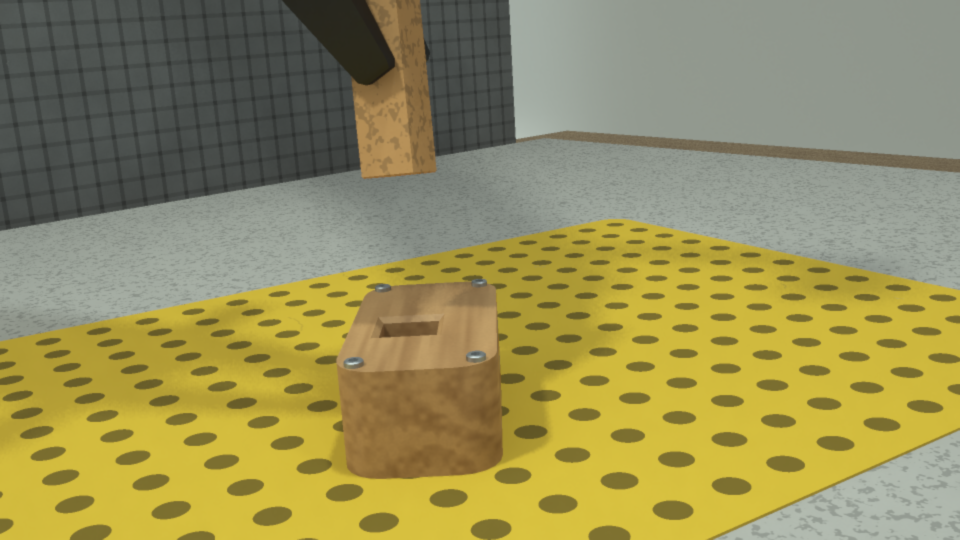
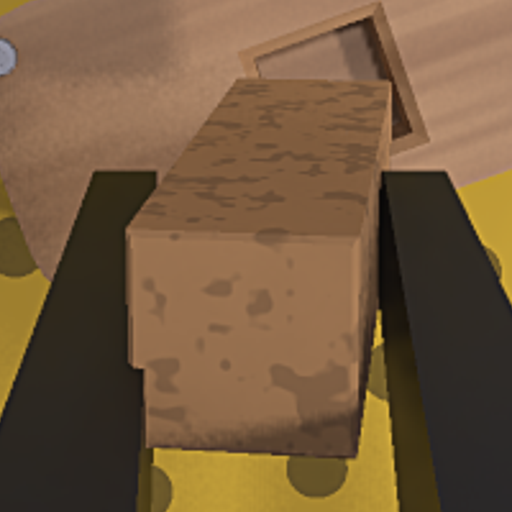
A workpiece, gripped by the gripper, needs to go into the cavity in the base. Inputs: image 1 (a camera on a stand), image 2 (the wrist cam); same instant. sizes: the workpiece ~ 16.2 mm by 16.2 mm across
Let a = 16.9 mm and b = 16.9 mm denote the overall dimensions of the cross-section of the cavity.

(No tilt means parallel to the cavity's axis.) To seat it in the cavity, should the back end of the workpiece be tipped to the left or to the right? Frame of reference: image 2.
right
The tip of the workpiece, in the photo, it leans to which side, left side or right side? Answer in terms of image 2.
right
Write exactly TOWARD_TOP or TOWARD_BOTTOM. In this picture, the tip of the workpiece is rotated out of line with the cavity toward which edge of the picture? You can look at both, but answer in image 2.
TOWARD_TOP
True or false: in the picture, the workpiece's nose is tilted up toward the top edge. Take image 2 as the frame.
True
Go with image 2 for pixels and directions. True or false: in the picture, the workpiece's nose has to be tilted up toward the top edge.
False
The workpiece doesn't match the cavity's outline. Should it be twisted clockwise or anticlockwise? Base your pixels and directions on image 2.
anticlockwise
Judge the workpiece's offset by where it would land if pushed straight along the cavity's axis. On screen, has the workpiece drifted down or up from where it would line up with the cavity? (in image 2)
Down
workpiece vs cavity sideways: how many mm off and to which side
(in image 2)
4.9 mm, left
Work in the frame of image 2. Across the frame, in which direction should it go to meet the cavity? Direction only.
right
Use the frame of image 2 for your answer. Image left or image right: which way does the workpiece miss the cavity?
Image left
